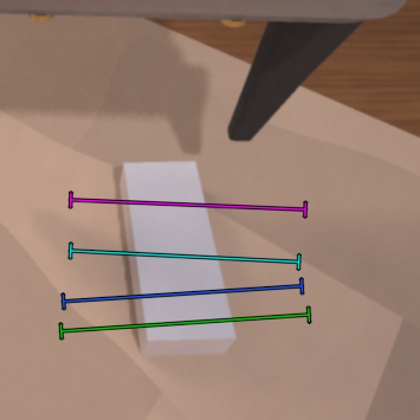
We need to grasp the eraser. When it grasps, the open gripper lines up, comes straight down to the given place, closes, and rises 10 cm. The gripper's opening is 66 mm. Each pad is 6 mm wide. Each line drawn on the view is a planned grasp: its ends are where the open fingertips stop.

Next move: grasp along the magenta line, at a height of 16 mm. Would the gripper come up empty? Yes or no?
Yes
